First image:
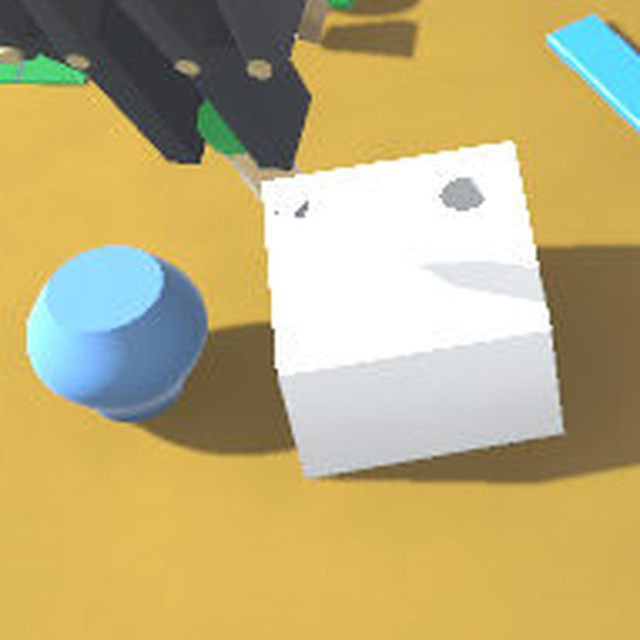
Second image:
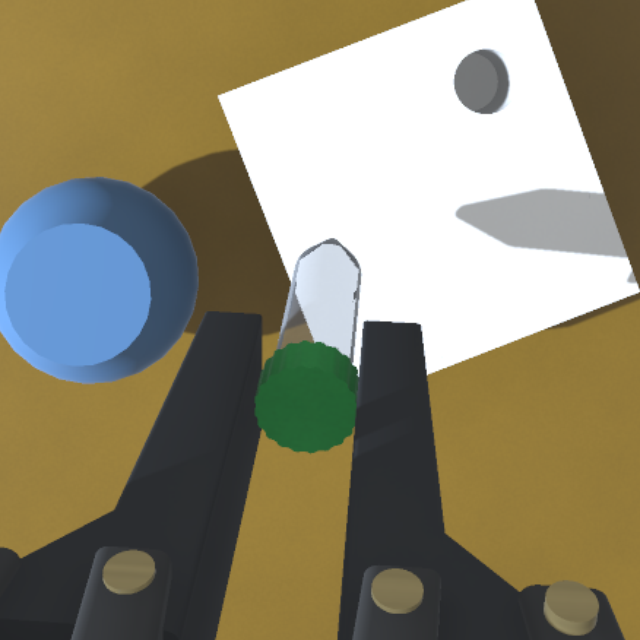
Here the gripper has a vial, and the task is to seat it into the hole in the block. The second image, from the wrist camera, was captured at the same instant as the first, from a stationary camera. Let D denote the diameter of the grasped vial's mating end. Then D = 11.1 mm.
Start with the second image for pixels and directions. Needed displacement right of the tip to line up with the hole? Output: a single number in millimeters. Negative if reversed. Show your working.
Tip at (332, 245), hole at (486, 81)
Gap along the axis ≈ 17.5 mm
Pushed straight in, it lands at (329, 230)
Its miss has a component of 155.6 px left
Scale that way ≈ 5.21 px/mm
Offset = 155.6 / 5.21 = 29.9 mm
Answer: +29.9
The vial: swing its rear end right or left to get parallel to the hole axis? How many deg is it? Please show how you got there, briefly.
Tip at (332, 245)
30 mm back along its center line: (317, 341)
If it were straight, that would be at (337, 279)
The difference has a component of 20.4 px left
At about 6.91 px/mm, that's 20.4 / 6.91 = 3.0 mm
Its rear end leans asin(3.0 / 30) = 6° that way, so its tip points right
Answer: Right, 6°
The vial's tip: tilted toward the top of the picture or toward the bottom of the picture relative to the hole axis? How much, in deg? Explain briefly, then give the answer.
Tip at (332, 245)
30 mm back along its center line: (317, 341)
If it were straight, that would be at (337, 279)
The difference has a component of 65.0 px toward the bottom of the picture
At about 6.82 px/mm, that's 65.0 / 6.82 = 9.5 mm
Its rear end leans asin(9.5 / 30) = 18° that way, so its tip points toward the top of the picture
Answer: Up, 18°
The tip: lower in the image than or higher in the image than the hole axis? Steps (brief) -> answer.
Tip at (332, 245), hole at (486, 81)
Gap along the axis ≈ 17.5 mm
Pushed straight in, it lands at (329, 230)
Its miss has a component of 148.4 px toward the bottom of the picture
Scale that way ≈ 5.22 px/mm
Offset = 148.4 / 5.22 = 28.4 mm
Answer: Lower
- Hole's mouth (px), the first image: (464, 193)
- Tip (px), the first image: (301, 212)
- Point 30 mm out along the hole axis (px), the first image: (450, 102)
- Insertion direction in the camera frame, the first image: [0.03, 0.71, 0.71]
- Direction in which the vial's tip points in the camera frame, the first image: [0.17, 0.45, 0.88]
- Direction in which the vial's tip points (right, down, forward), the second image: [0.06, -0.38, 0.92]
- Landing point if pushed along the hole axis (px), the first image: (313, 264)
